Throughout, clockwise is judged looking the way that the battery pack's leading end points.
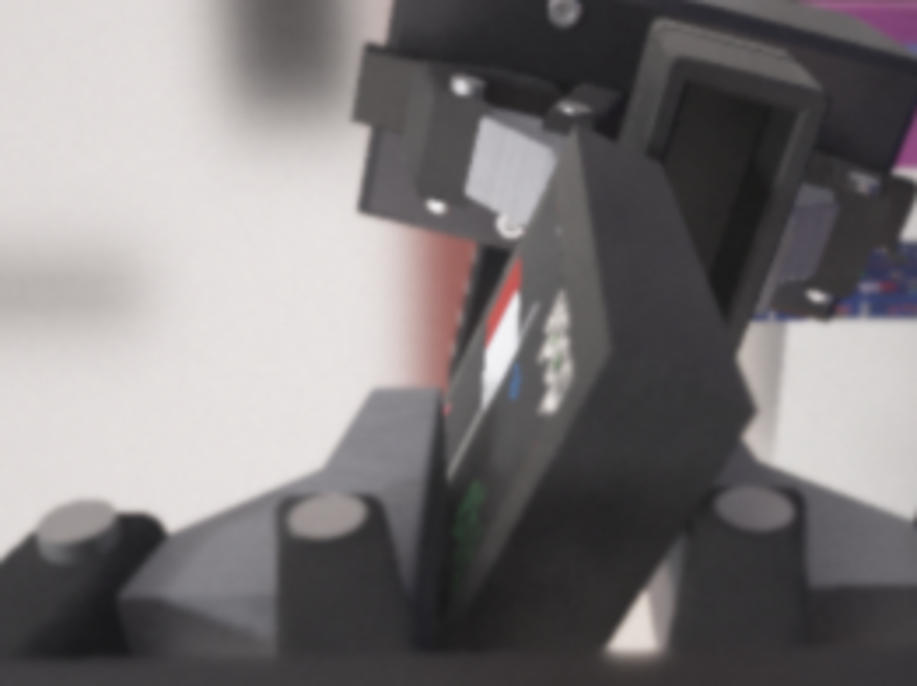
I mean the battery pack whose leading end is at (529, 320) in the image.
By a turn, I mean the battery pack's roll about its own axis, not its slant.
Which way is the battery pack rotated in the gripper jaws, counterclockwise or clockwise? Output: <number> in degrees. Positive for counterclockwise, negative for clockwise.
-25.7

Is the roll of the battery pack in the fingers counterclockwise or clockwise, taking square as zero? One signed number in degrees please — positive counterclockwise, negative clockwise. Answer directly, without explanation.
-25.7
